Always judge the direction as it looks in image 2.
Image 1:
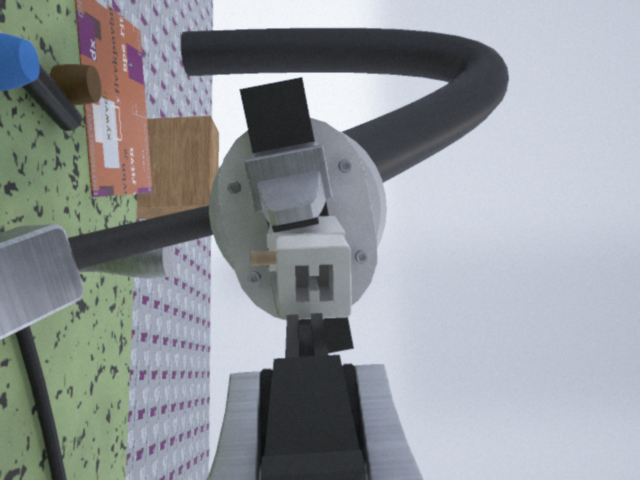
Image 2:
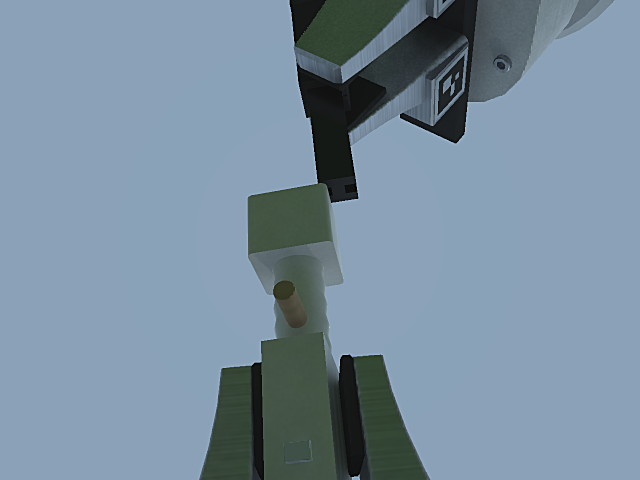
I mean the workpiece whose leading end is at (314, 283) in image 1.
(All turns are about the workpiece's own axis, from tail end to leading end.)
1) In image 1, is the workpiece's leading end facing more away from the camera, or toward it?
Toward
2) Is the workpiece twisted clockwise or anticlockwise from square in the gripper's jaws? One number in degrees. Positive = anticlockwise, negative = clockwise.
10
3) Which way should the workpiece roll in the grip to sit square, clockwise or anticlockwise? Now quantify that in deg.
Clockwise, 10°
